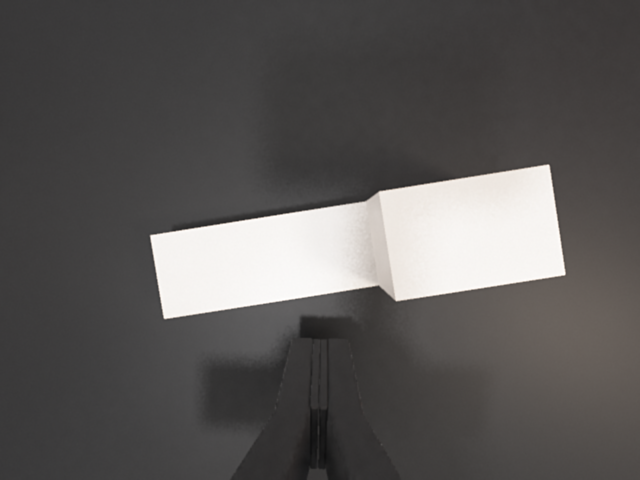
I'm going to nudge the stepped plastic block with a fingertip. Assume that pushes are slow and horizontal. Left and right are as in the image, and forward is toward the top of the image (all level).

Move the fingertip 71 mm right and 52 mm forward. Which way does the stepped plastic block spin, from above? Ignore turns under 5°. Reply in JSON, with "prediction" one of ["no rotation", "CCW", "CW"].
{"prediction": "CCW"}

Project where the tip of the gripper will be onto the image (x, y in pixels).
(546, 204)

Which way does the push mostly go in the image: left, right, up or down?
right

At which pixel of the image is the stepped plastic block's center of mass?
(371, 243)

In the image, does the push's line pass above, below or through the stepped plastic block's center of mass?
Below it

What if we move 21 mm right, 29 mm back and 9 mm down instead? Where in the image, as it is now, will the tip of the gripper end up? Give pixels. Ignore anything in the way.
(381, 441)
